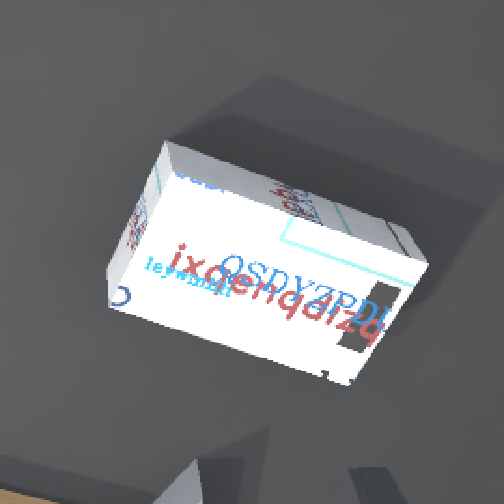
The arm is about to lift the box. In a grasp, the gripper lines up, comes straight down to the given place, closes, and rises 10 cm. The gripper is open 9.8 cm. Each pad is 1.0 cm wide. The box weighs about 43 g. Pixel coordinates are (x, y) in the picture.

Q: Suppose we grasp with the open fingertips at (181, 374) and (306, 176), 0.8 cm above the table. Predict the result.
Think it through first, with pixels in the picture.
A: Way in: clear.
The fingers overlap it by 2.1 cm from their tips.
Width at the pads: 5.8 cm
Once gripped, the pads press on it head-on.
Weight: about 43 g
Center of mass: (260, 266), 0.1 cm horizontally from the middle of where it's gripped
The pads can hold that.
Answer: It's held firmly, and lifts cleanly.
